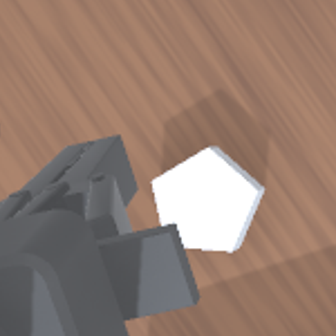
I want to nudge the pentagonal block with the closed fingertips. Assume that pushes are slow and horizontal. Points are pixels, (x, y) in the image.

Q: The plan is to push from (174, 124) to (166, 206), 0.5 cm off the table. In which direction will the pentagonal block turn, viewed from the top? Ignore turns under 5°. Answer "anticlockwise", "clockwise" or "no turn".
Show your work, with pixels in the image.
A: In the image, it goes mostly down.
The center of mass is at (207, 202).
The push's line passes left of the center of mass.
Pushing down, left of the center of mass, turns it counterclockwise.
Answer: anticlockwise
